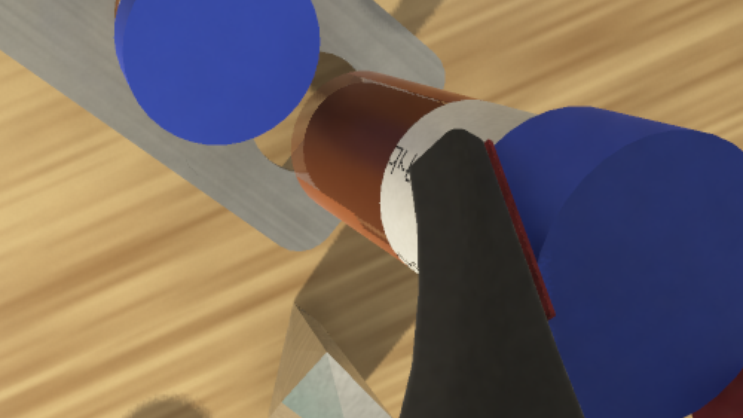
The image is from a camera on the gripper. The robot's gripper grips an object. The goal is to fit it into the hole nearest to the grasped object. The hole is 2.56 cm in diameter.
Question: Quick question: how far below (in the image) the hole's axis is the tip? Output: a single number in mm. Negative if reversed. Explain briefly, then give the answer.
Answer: Tip at (356, 142), hole at (311, 113)
Gap along the axis ≈ 25.5 mm
Pushed straight in, it lands at (307, 103)
Its miss has a component of 9.6 px up in the image
Scale that way ≈ 4.77 px/mm
Offset = 9.6 / 4.77 = 2.0 mm
Final answer: -2.0
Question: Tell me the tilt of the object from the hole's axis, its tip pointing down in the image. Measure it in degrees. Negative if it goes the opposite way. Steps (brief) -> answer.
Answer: Tip at (356, 142)
50 mm back along its center line: (561, 236)
If it were straight, that would be at (527, 277)
The difference has a component of 36.4 px up in the image
At about 8.29 px/mm, that's 36.4 / 8.29 = 4.4 mm
Its tail end leans asin(4.4 / 50) = 5° that way, so its tip points down in the image
Final answer: +5
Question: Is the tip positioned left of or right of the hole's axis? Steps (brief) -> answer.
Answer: Tip at (356, 142), hole at (311, 113)
Gap along the axis ≈ 25.5 mm
Pushed straight in, it lands at (307, 103)
Its miss has a component of 3.4 px left
Scale that way ≈ 4.72 px/mm
Offset = 3.4 / 4.72 = 0.7 mm
Final answer: Left
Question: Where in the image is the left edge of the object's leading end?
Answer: (295, 147)
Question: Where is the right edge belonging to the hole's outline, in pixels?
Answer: (370, 110)
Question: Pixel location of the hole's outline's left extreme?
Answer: (250, 116)
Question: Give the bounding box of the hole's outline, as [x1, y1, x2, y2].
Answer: [250, 51, 370, 173]
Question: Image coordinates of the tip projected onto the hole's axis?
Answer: (359, 153)
